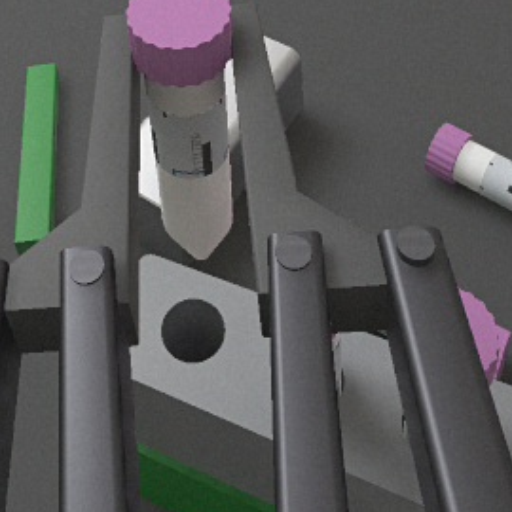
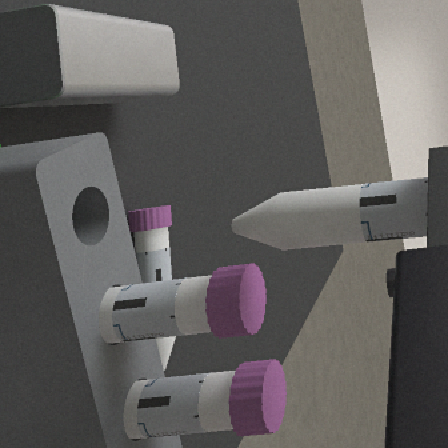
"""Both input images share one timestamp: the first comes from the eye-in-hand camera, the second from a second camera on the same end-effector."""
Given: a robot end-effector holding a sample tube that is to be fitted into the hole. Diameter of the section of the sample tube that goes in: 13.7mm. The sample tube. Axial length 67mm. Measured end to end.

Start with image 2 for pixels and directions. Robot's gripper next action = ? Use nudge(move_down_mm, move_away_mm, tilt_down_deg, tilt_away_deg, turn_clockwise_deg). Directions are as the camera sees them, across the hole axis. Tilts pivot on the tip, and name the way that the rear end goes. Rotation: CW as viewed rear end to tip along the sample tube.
nudge(-7.1, -0.1, -2, -1, 0)
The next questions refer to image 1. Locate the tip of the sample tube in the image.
[201, 252]
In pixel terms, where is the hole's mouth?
[193, 330]
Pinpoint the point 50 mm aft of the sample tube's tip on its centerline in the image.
[185, 83]
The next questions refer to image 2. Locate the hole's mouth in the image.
[91, 215]
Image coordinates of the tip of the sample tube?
[234, 225]
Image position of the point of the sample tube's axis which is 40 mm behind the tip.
[393, 209]
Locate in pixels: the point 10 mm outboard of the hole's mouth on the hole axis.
[128, 210]
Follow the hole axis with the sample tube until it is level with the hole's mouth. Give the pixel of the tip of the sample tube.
[92, 244]
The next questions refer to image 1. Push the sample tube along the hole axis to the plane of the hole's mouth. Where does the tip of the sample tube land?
[216, 350]
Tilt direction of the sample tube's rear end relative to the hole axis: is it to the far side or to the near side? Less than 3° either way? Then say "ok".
ok
